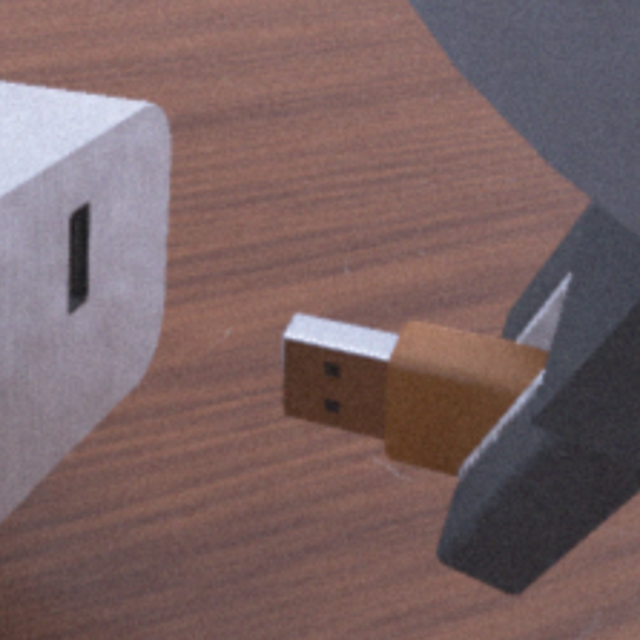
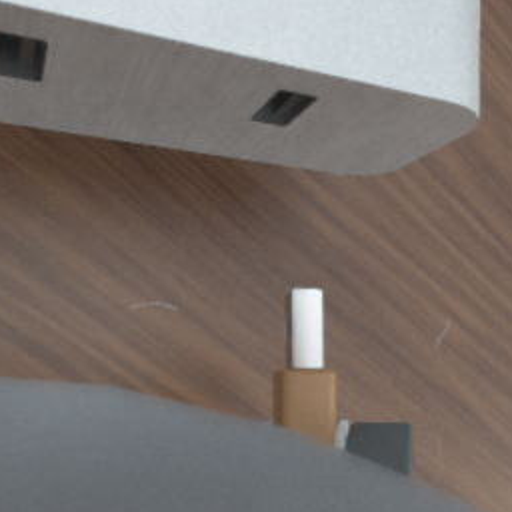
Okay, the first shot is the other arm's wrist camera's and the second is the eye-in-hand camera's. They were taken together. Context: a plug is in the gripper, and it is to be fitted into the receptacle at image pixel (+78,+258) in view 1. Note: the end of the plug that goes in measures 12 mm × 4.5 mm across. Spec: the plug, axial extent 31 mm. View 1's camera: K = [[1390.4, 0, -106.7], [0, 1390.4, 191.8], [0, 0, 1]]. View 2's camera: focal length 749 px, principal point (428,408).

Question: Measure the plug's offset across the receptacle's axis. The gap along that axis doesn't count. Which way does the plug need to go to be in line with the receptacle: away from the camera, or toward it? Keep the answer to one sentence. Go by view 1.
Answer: It needs to go toward the camera.
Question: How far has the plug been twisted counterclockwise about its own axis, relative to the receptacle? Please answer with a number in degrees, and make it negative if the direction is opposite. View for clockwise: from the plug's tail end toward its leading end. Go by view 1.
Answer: 14
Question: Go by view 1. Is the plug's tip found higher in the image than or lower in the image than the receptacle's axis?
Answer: Lower
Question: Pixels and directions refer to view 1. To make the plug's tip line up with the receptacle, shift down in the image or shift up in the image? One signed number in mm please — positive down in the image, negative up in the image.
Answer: -7
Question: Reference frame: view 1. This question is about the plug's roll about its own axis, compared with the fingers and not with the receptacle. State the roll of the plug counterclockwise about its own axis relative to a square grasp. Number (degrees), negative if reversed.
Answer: -17
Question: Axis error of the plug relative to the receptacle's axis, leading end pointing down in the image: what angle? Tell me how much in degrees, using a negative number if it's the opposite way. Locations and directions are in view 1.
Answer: 0
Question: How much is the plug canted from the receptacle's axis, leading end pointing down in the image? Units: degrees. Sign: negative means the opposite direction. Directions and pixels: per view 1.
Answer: 0
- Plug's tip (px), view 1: (288,364)
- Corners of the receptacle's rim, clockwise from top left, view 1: (70,215), (88,202), (86,298), (68,313)
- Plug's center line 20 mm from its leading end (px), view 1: (471,407)
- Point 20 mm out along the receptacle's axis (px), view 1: (243,293)
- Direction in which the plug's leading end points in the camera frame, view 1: [-0.84, -0.17, 0.52]
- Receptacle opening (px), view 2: (282,109)
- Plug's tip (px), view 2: (302,293)
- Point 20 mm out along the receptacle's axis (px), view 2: (283,255)
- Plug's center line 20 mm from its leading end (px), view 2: (303,421)
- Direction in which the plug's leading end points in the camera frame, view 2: [0.00, -1.00, -0.03]
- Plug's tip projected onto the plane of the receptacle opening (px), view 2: (301,139)
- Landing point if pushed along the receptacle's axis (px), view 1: (101,320)
